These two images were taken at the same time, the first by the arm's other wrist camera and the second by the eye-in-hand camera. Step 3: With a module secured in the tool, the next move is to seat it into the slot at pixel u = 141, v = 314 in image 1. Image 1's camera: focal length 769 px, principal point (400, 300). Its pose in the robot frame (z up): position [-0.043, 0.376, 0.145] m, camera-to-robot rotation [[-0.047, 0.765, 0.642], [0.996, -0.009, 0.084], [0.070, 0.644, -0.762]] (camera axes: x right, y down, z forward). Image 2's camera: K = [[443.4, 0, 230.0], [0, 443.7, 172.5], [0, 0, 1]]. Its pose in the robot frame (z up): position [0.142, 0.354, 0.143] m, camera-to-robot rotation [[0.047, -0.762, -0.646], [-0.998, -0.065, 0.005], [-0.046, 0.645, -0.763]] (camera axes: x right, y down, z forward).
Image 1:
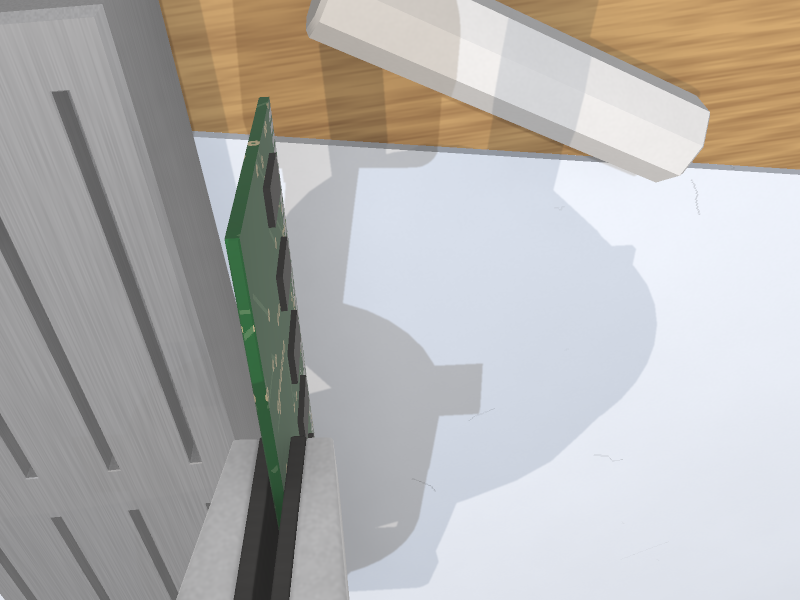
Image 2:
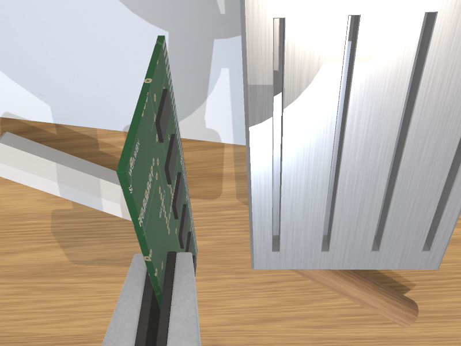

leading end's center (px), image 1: (296, 330)
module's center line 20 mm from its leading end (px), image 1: (291, 402)
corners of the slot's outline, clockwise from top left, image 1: (53, 100), (71, 99), (200, 459), (188, 460)
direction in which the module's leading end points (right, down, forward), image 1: [-0.07, -0.56, 0.83]
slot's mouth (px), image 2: (277, 159)
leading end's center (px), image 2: (182, 167)
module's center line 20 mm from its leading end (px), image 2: (173, 219)
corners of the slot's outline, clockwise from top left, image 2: (274, 23), (284, 23), (279, 249), (272, 249)
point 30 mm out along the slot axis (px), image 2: (281, 229)
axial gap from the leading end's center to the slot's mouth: 6.0 mm
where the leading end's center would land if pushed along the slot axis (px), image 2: (185, 155)
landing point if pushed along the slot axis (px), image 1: (297, 309)
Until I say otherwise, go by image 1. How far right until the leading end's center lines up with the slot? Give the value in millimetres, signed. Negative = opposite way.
-28.4
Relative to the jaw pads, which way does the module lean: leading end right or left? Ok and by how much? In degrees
3.5° left
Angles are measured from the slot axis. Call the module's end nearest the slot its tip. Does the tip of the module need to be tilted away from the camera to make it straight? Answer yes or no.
no
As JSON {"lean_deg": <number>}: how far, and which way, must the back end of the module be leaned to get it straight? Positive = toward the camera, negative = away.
{"lean_deg": -6.1}
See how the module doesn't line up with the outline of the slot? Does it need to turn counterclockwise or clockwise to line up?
counterclockwise
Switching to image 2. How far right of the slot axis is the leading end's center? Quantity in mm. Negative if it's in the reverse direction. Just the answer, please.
-29.3
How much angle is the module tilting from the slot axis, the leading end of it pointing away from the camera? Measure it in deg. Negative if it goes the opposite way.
-6.3
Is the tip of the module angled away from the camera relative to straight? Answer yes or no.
no
